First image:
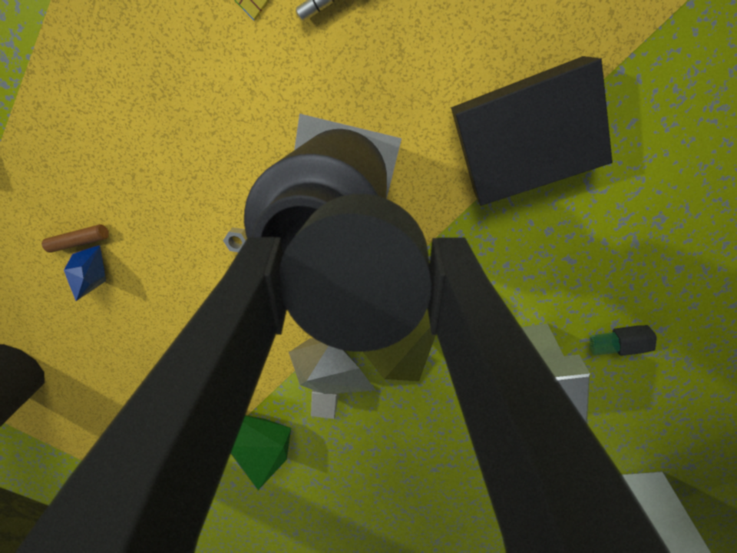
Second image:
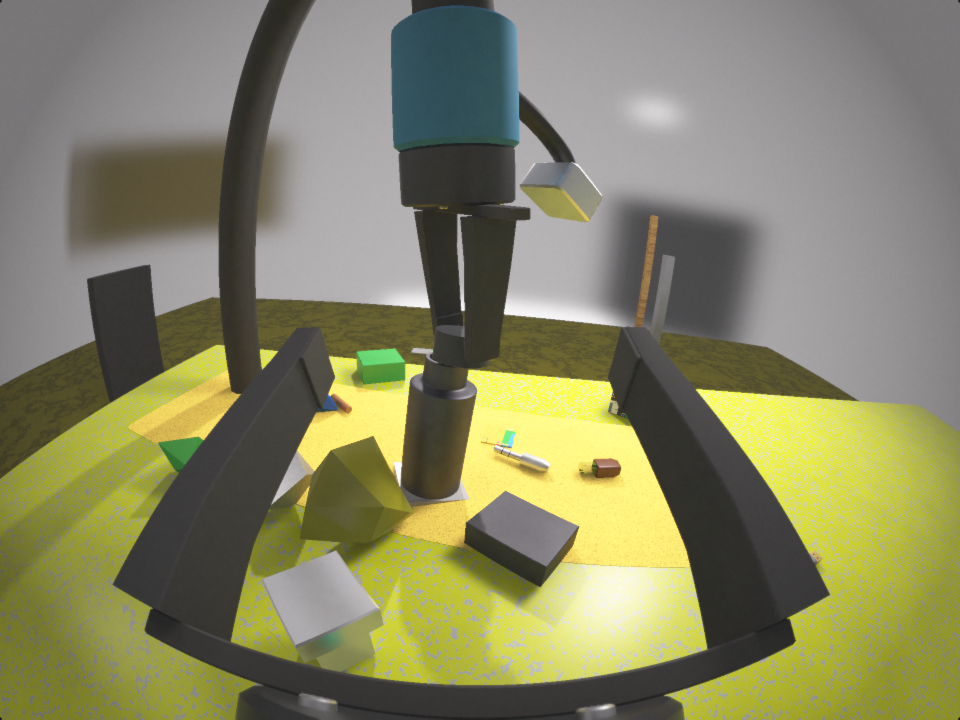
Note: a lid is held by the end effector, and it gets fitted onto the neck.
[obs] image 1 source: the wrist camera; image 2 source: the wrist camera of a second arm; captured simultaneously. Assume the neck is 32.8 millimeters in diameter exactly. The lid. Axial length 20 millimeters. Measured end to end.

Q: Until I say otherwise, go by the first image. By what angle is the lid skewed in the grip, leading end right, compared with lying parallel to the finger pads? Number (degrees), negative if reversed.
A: 6

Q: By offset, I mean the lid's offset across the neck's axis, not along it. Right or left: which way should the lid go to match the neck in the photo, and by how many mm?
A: Left, 18 mm

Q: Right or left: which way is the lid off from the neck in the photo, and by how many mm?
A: Right, 18 mm
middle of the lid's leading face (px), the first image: (362, 258)
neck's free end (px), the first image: (303, 248)
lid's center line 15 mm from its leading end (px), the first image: (356, 279)
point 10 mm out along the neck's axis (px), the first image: (297, 261)
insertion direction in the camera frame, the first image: [0.04, -0.42, 0.91]
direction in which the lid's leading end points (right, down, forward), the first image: [0.10, -0.42, 0.90]
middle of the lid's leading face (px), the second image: (460, 359)
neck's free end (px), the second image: (447, 358)
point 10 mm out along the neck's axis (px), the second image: (449, 345)
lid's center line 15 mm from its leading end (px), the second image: (463, 338)
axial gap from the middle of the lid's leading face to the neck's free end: 6 mm
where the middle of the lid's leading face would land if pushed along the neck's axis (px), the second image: (459, 367)
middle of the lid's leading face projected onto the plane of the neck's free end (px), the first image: (363, 251)

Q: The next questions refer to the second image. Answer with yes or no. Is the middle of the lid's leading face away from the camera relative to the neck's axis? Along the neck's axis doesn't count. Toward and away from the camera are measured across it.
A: no
